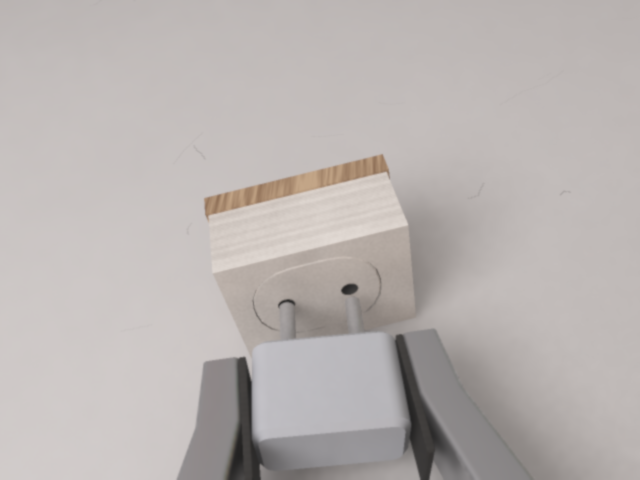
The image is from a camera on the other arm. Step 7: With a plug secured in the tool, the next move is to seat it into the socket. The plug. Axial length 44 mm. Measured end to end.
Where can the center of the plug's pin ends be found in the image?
(319, 303)

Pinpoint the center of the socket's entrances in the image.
(318, 297)

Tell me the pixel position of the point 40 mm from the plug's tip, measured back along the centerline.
(331, 432)

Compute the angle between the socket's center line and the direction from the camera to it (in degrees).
51°

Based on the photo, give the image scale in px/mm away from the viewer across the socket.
2.2

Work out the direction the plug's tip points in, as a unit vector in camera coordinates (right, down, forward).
[-0.07, -0.72, 0.69]

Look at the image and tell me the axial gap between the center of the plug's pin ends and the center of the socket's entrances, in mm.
2 mm

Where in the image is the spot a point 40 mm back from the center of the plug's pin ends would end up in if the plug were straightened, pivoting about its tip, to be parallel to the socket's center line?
(348, 429)

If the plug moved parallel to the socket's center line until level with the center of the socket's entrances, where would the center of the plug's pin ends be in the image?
(318, 297)

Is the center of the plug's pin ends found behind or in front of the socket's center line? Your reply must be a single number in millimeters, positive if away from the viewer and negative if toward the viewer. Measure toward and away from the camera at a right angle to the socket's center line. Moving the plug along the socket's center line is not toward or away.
0

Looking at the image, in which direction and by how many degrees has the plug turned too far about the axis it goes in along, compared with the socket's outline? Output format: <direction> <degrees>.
clockwise 7

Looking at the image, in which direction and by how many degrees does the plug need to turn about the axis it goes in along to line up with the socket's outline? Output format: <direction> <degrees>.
counterclockwise 7
